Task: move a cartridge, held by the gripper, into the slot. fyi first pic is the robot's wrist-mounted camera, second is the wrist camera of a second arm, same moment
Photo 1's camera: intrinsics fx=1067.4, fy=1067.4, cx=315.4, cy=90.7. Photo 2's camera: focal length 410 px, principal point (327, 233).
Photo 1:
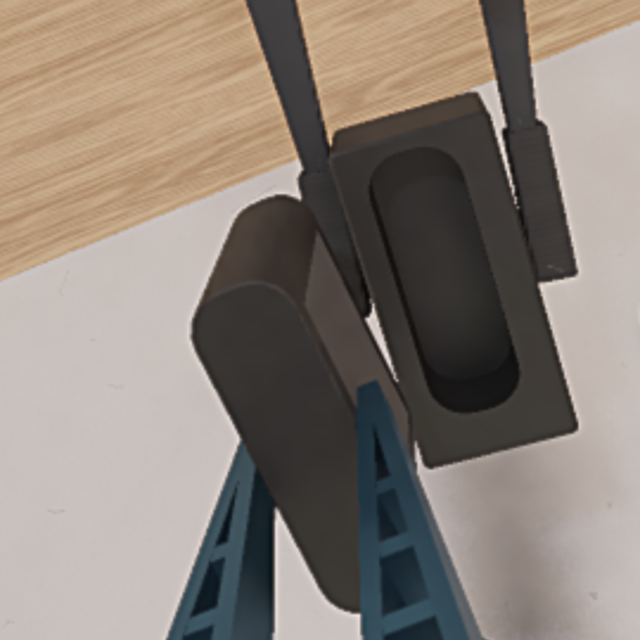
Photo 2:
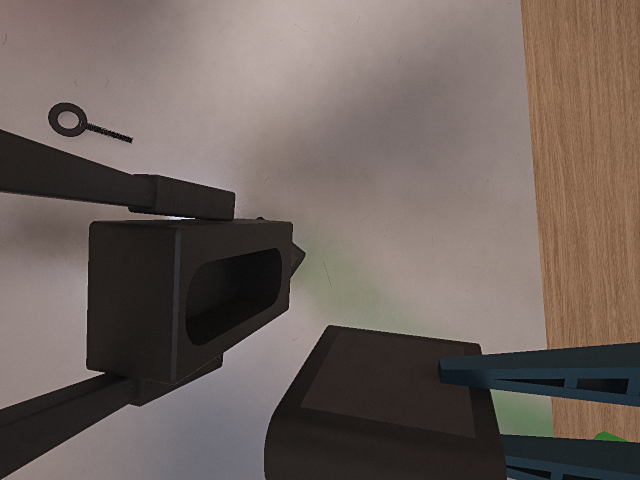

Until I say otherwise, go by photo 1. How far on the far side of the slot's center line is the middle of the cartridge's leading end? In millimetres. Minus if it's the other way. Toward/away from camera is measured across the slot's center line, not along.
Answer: 0.8

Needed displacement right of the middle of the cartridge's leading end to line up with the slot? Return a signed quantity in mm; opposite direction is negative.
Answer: 25.1

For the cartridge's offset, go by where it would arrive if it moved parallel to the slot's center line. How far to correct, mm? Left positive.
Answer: -25.1 mm

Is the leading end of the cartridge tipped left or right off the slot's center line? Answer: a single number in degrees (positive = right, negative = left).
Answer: 0

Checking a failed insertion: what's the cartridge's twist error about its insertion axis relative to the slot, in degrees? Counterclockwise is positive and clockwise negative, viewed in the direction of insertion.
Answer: 8°
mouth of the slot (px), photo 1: (445, 283)
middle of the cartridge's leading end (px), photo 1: (323, 329)
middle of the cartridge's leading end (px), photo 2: (305, 388)
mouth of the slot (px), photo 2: (245, 287)
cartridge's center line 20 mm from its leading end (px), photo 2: (378, 400)
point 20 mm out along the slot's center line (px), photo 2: (309, 295)
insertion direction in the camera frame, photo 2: [-0.97, -0.07, 0.24]
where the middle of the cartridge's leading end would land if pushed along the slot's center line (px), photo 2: (233, 376)
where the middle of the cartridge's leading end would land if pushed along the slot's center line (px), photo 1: (327, 289)
